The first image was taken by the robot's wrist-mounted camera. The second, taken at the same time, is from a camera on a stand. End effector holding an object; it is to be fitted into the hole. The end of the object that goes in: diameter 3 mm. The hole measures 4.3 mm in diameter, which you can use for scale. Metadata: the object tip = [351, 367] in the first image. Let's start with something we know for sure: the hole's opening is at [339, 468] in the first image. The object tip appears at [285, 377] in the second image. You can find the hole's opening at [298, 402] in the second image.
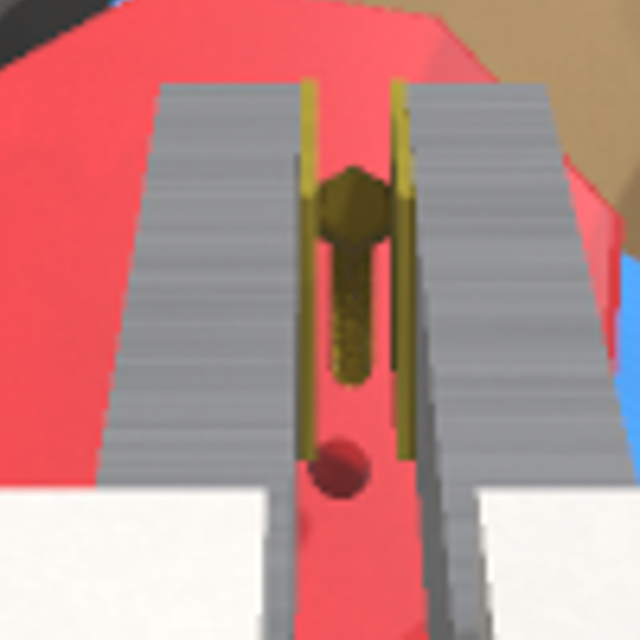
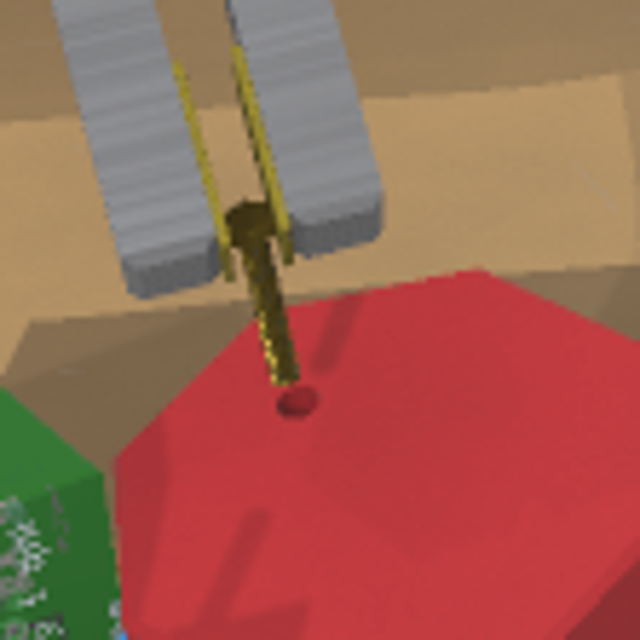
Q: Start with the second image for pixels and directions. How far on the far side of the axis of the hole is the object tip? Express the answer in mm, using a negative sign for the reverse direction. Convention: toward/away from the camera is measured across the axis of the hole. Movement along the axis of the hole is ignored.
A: -3.1

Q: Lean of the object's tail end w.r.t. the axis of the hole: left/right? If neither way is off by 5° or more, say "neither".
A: neither
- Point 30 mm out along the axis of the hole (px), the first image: [372, 204]
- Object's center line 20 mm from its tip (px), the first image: [353, 207]
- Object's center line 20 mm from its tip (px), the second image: [249, 221]
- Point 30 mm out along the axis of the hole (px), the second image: [227, 188]
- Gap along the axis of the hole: 7.0 mm
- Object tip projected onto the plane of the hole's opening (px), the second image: [301, 425]
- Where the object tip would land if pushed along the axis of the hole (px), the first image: [344, 425]

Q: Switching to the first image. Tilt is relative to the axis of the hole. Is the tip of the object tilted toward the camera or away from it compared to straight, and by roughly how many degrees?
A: Away from the camera, 4°

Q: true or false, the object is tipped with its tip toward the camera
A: false
